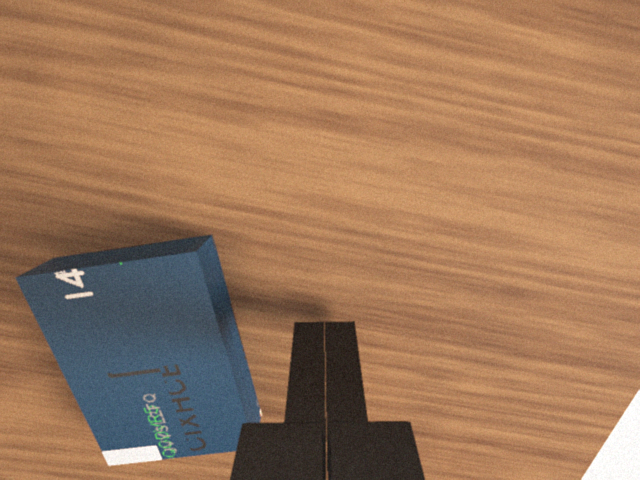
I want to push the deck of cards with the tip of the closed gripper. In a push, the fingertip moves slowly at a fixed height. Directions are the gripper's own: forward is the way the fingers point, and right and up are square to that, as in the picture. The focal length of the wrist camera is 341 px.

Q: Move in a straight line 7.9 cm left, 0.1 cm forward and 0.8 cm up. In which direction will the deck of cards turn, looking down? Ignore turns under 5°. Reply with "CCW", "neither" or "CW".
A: CCW
